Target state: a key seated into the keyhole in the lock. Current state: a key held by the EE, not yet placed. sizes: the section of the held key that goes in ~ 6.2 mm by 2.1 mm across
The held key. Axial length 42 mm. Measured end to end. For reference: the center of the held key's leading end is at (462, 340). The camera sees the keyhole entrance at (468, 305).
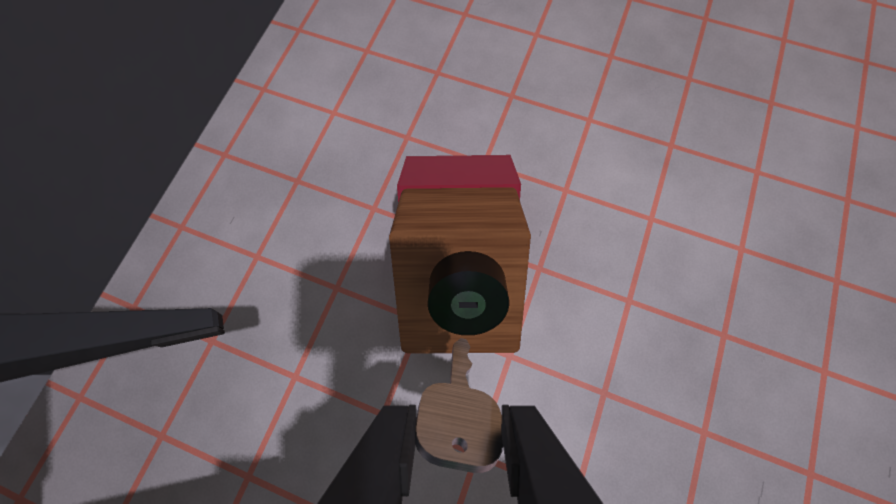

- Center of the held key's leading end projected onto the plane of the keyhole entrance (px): (462, 310)
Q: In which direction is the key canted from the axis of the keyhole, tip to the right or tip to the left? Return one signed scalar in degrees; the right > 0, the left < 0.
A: 3
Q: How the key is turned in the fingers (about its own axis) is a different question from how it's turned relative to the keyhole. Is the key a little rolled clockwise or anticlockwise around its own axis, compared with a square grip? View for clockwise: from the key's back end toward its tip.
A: Clockwise
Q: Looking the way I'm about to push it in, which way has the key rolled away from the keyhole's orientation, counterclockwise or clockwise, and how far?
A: Clockwise, 14°.
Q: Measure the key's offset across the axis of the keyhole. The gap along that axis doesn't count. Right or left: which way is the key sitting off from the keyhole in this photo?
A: left
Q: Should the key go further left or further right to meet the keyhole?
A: right
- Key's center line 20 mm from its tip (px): (460, 390)
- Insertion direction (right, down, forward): [0.01, -0.52, 0.85]
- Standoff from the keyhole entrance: 15 mm
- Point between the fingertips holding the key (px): (458, 418)
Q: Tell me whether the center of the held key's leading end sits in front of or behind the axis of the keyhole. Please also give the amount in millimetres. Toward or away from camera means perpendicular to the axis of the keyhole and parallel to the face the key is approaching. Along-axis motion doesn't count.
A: 2 mm behind
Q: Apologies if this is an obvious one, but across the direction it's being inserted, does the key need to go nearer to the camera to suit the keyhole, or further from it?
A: nearer
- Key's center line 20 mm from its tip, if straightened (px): (464, 390)
